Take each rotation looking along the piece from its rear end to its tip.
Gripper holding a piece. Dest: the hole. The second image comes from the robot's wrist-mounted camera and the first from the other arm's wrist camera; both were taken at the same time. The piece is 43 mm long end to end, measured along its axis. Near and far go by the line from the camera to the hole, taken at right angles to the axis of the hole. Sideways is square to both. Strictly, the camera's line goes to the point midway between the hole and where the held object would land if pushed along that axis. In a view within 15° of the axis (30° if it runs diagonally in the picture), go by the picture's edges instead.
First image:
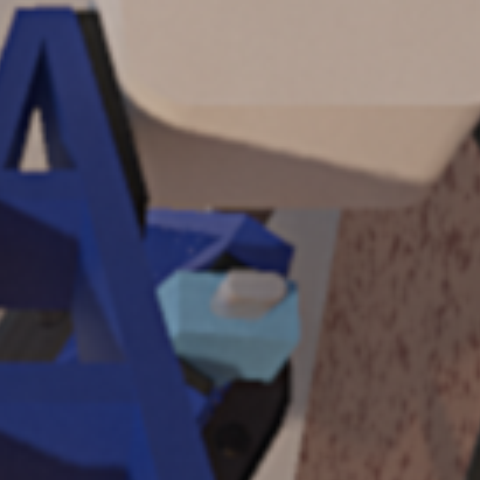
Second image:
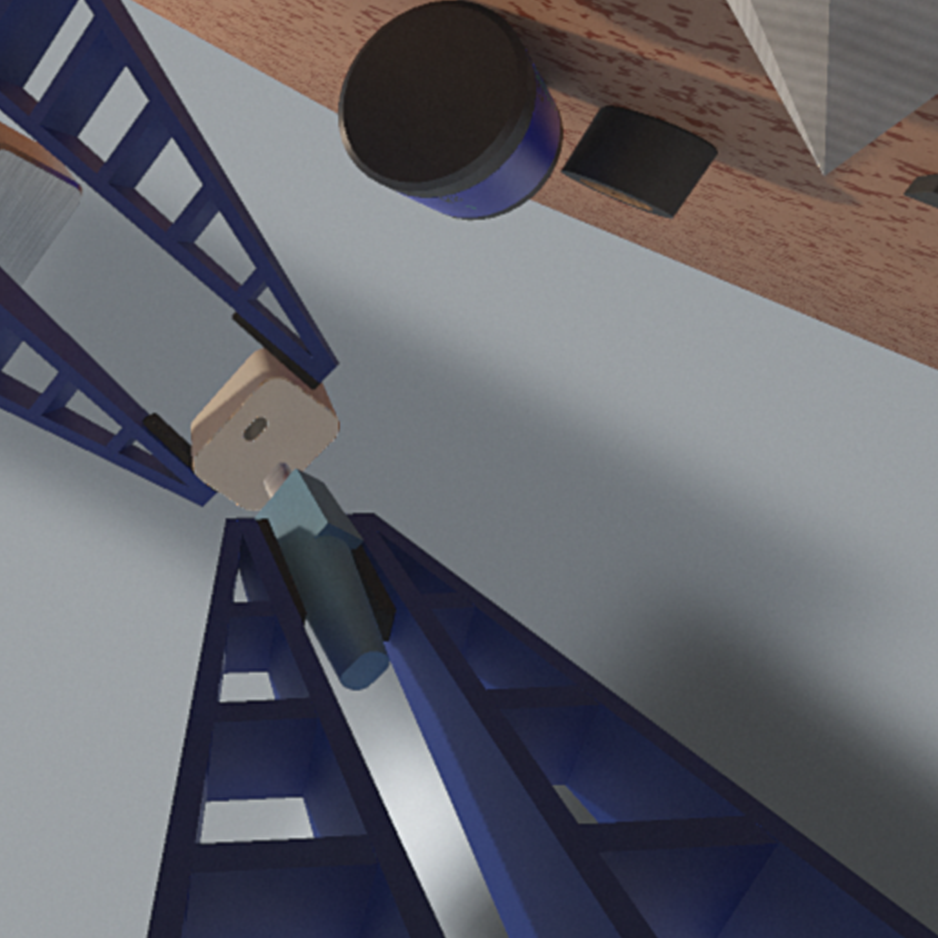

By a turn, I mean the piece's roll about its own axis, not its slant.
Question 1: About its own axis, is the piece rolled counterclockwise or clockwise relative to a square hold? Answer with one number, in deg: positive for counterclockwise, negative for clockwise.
-31.3
